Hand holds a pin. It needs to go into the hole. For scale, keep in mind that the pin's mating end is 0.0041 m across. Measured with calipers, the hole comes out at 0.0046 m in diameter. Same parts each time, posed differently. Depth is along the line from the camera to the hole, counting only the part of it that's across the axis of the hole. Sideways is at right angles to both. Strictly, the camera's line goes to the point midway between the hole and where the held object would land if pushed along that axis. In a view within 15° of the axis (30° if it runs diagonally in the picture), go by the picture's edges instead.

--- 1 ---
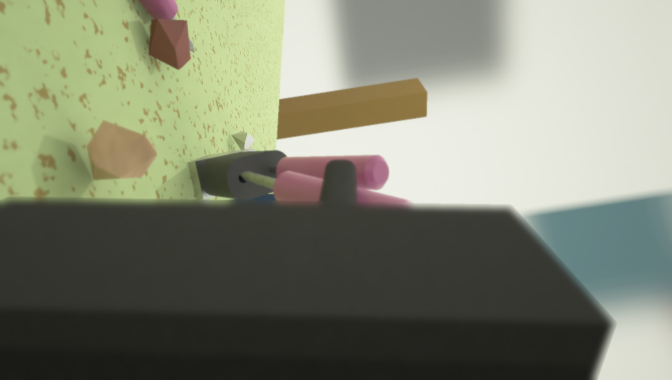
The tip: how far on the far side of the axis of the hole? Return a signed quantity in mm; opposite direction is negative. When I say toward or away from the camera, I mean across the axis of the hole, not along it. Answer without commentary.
-3
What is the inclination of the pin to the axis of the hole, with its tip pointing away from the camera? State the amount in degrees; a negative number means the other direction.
-2
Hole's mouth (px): [243, 177]
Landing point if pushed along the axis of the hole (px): [237, 173]

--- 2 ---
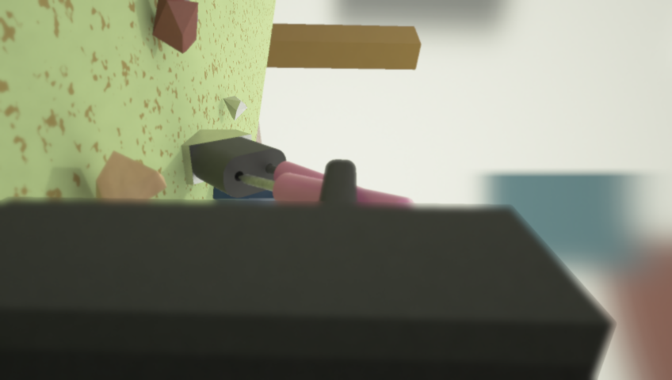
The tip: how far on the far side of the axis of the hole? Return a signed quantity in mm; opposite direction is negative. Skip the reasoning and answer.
-1
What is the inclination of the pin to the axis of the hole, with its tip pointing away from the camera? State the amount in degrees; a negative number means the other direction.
+4
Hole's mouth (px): [239, 176]
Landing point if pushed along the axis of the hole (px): [236, 176]

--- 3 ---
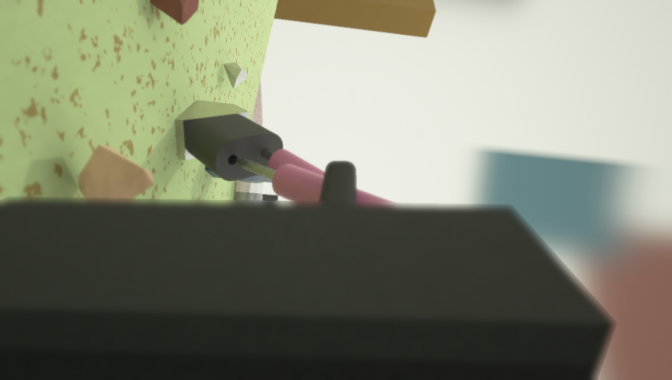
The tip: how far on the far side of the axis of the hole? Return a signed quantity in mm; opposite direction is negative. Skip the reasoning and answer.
+1
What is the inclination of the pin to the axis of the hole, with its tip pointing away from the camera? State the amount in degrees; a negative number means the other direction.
+5
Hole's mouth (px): [232, 159]
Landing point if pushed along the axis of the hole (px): [235, 159]

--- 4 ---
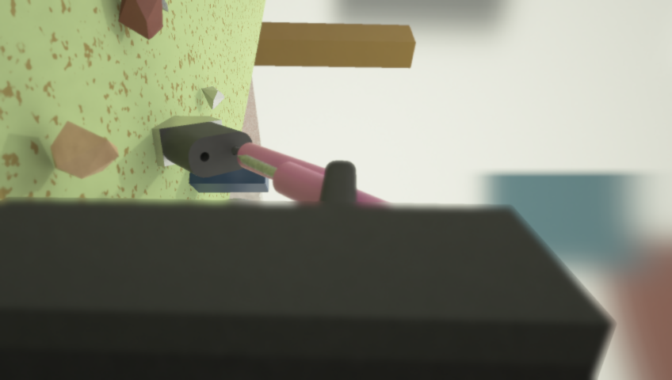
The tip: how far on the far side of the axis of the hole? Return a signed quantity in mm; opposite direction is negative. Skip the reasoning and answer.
0
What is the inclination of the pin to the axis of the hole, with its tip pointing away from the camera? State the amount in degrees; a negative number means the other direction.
0
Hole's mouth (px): [204, 156]
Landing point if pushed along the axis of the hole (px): [210, 145]

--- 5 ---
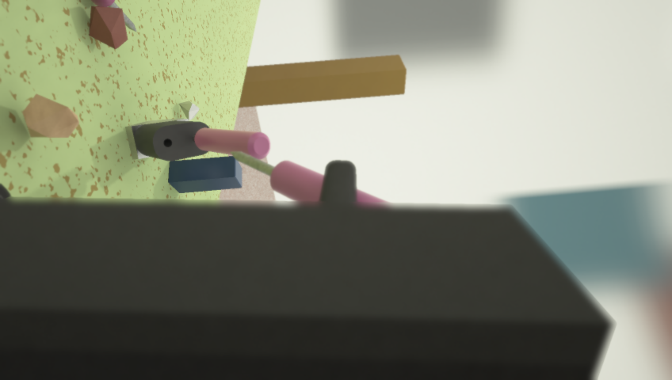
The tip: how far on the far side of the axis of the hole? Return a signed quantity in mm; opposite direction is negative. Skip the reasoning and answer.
-1
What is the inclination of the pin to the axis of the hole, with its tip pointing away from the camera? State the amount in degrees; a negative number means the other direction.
-6
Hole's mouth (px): [167, 142]
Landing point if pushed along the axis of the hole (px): [166, 142]

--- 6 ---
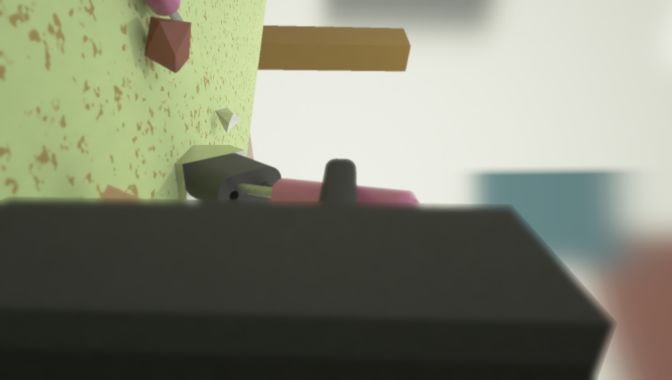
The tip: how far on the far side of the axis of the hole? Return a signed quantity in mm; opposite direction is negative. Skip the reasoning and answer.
-2
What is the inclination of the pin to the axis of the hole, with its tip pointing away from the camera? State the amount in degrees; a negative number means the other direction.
+5
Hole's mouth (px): [234, 195]
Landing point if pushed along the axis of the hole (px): [233, 187]

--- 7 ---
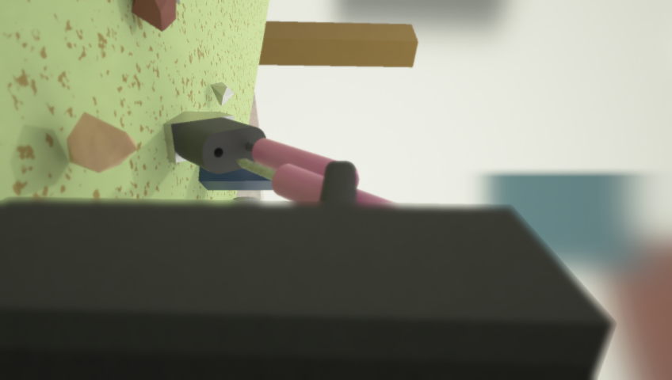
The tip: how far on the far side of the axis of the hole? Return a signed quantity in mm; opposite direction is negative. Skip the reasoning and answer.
0
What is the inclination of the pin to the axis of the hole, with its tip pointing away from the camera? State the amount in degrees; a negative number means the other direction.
0
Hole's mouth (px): [218, 152]
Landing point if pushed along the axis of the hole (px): [218, 152]

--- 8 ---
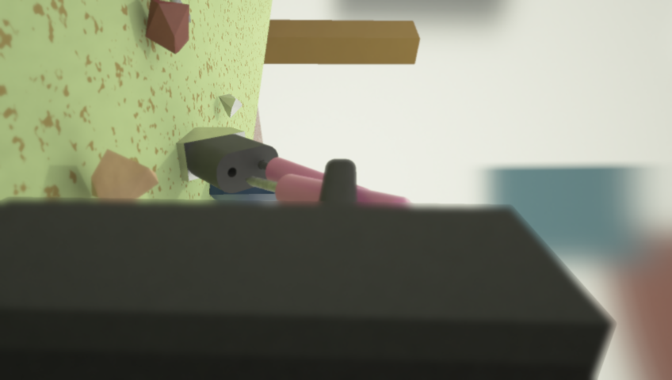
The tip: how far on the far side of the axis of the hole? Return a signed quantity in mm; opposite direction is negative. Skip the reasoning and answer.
+1
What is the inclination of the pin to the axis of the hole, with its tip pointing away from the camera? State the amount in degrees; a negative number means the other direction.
+8
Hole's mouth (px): [232, 172]
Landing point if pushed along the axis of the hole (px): [233, 173]
